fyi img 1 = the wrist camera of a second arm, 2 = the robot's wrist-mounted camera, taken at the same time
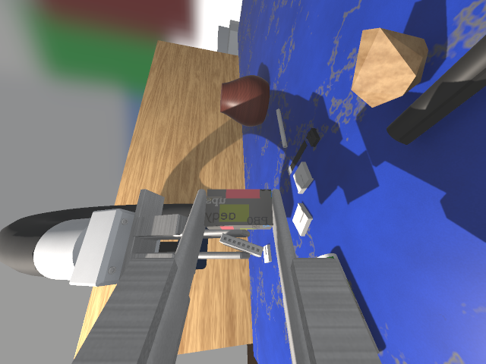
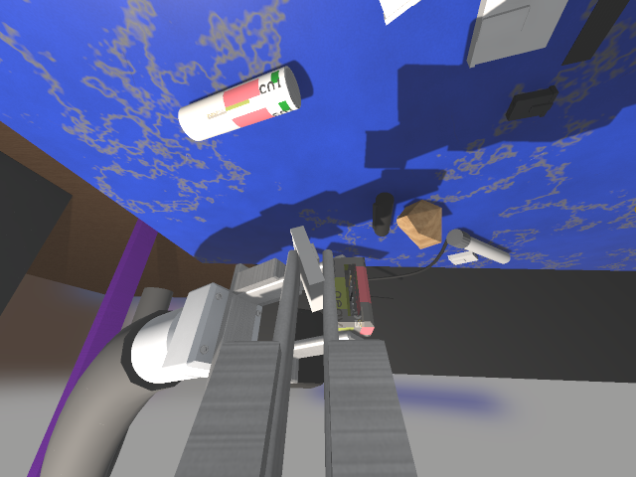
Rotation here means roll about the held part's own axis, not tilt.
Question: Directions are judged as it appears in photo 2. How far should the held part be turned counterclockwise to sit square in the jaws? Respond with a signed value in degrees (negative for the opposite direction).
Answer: -19
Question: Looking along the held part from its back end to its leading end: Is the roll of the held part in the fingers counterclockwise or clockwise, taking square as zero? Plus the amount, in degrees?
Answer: 19° counterclockwise
